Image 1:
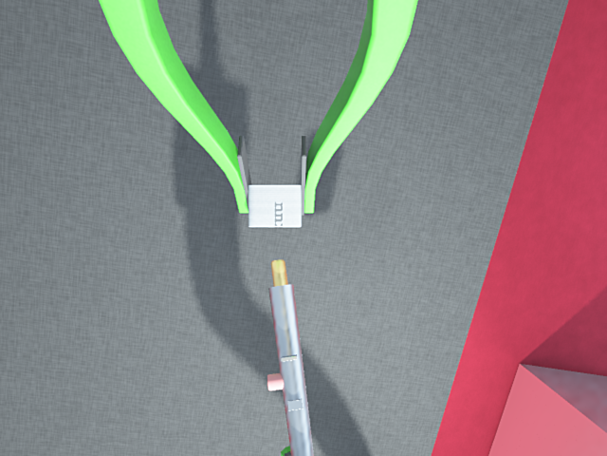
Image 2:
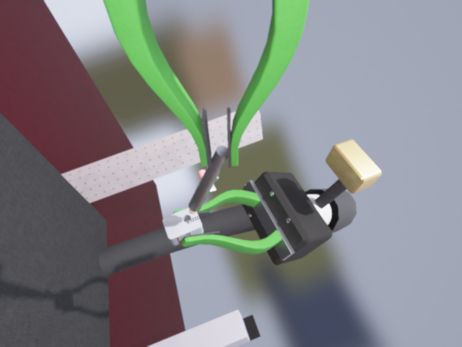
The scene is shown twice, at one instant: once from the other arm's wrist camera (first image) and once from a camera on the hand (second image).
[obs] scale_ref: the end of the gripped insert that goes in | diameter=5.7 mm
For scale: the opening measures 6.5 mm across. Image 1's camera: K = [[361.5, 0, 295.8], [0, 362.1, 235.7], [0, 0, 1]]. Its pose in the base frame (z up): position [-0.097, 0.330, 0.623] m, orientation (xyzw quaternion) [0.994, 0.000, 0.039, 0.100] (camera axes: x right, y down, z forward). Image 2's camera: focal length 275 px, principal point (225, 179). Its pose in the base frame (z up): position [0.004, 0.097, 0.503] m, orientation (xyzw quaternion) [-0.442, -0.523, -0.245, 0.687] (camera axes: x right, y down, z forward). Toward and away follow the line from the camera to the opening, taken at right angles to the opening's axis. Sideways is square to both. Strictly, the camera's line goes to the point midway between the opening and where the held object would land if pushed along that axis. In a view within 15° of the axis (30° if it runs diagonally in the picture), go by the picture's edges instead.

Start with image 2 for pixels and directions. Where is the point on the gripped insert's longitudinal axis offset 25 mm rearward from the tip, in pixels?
(199, 197)
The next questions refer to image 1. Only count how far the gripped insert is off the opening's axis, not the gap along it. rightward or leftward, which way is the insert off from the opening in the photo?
rightward
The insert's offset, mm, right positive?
2.4 mm
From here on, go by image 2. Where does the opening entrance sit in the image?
(186, 218)
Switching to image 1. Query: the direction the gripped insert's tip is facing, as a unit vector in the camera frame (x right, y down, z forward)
[-0.14, -0.97, 0.21]
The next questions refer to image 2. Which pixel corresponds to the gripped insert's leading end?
(192, 211)
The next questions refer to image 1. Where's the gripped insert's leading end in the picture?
(277, 260)
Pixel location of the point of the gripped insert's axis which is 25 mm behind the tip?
(285, 325)
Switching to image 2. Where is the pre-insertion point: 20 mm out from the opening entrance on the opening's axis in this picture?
(182, 207)
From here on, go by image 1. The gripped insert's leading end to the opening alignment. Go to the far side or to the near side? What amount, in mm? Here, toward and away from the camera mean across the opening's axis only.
5.8 mm to the far side
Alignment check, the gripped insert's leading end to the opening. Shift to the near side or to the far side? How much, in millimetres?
5.8 mm to the far side
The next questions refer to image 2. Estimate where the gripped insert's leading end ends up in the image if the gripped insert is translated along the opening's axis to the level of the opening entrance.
(194, 218)
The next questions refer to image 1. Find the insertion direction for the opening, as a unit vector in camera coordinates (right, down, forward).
[0.00, -1.00, -0.10]
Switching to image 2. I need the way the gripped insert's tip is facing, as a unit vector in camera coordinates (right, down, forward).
[-0.31, 0.50, 0.81]
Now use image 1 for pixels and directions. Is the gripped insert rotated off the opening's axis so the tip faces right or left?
left
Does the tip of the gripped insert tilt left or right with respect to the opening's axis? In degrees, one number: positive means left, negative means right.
7
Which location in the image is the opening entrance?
(271, 225)
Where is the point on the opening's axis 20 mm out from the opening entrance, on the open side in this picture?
(271, 273)
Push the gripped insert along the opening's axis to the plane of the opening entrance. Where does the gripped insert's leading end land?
(277, 226)
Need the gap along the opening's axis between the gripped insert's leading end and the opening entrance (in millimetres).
13.7
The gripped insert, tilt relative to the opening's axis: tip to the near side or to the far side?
far side
